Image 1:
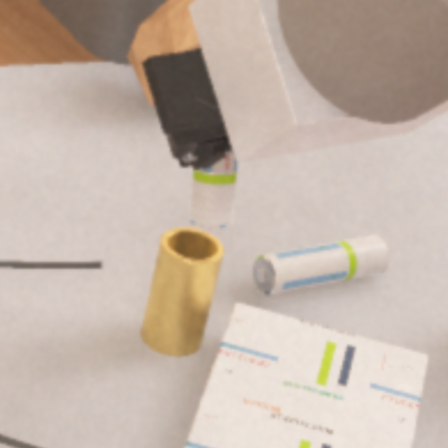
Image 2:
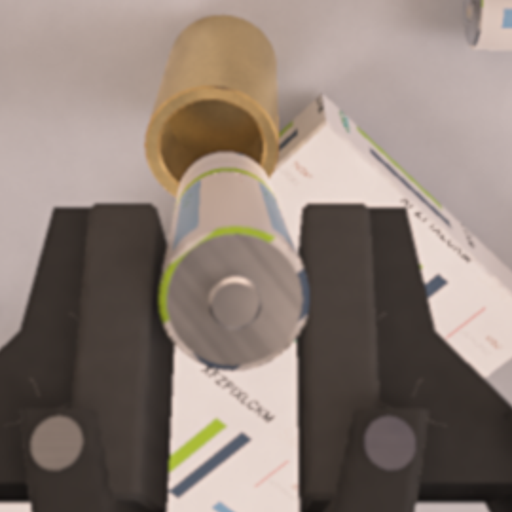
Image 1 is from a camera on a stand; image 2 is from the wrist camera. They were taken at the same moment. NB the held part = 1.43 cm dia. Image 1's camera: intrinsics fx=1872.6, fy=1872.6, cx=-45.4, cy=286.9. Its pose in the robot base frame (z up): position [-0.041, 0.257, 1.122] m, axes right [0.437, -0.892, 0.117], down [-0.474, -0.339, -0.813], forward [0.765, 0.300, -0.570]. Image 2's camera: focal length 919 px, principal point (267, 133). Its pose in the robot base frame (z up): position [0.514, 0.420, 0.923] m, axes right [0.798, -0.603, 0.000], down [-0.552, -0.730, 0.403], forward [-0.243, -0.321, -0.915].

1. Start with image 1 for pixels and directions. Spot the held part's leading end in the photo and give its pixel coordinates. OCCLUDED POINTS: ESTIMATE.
(210, 222)
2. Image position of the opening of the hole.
(192, 244)
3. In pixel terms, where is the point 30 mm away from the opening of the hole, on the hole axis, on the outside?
(210, 167)
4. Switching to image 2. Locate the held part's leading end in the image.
(225, 199)
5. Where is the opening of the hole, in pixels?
(211, 149)
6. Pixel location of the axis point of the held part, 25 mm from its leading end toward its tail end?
(229, 238)
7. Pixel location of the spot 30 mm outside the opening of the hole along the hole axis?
(198, 247)
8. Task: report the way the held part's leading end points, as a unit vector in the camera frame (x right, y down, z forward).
[-0.06, -0.12, 0.99]
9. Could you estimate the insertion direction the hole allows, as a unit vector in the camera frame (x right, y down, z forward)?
[0.00, -0.40, 0.92]
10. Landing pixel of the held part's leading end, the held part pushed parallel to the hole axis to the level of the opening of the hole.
(228, 168)
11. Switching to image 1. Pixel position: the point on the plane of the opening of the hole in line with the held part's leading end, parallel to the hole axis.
(204, 248)
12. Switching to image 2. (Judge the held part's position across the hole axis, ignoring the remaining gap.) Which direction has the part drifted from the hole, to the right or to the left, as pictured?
It has drifted to the right.
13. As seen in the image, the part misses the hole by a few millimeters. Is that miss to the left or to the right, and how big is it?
To the right, 3 mm
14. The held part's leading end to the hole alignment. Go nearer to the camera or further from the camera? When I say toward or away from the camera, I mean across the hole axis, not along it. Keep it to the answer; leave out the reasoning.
nearer
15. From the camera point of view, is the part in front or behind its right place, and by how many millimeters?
Behind, 3 mm
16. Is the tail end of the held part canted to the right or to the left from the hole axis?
right
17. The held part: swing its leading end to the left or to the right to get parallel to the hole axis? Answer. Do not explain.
right
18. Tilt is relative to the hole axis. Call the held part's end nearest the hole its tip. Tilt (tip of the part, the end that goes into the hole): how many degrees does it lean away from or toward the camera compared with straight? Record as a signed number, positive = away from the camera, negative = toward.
17.1°
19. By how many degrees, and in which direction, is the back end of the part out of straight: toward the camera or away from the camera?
17.1°, toward the camera
